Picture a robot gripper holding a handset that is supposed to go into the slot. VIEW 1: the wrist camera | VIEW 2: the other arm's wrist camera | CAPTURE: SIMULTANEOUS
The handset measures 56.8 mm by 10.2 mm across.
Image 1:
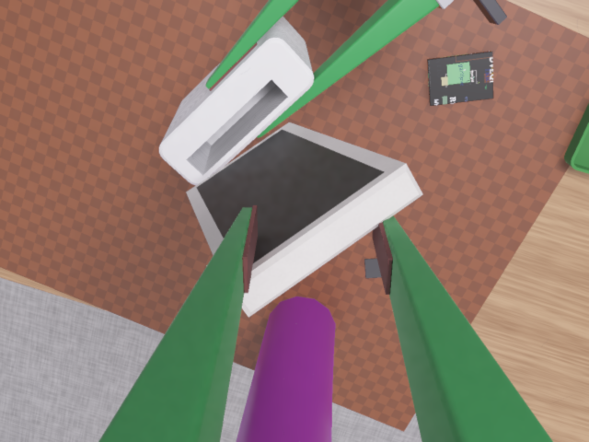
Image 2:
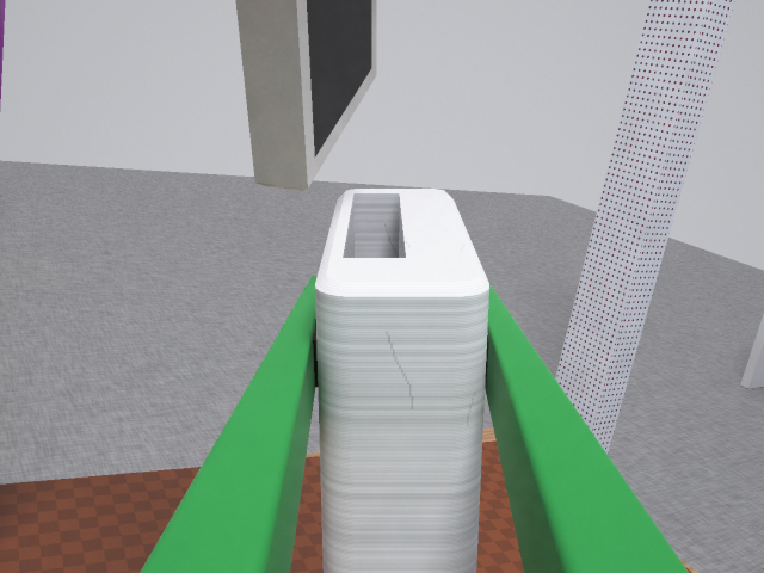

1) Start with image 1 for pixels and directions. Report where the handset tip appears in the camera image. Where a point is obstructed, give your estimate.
(243,165)
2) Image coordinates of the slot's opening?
(236,129)
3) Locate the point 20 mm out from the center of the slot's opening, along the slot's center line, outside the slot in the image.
(233,143)
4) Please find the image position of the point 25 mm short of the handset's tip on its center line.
(253,174)
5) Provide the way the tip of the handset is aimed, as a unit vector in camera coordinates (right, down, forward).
[-0.25, -0.24, 0.94]
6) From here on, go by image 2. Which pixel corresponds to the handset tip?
(324,127)
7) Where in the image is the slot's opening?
(375,220)
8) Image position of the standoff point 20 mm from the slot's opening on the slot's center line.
(375,126)
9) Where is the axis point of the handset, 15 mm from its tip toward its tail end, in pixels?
(321,58)
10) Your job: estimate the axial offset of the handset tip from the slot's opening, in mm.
19.2 mm
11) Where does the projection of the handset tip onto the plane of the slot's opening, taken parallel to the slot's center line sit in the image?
(326,215)
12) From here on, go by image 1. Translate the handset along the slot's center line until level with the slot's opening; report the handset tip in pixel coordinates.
(245,150)
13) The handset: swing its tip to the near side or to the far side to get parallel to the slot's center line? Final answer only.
near side
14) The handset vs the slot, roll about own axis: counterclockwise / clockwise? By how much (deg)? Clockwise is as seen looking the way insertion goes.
clockwise, 12 deg
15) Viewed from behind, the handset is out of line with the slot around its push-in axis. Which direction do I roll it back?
Counterclockwise
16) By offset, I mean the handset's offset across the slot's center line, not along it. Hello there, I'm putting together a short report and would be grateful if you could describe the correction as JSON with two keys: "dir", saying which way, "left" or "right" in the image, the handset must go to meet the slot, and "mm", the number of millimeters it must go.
{"dir": "left", "mm": 6.0}
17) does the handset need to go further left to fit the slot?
yes
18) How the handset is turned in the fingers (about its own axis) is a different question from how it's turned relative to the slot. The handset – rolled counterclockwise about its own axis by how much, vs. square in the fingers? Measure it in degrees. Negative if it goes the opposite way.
32
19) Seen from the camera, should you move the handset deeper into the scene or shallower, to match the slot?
Shallower
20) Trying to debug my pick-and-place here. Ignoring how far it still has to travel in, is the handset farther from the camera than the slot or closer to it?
Farther
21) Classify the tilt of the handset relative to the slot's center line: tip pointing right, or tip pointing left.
left
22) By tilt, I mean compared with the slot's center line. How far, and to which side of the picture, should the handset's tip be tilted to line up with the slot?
11° to the right
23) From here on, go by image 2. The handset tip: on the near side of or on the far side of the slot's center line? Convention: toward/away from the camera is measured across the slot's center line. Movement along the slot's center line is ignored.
far side
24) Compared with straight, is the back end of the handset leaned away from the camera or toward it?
Toward the camera
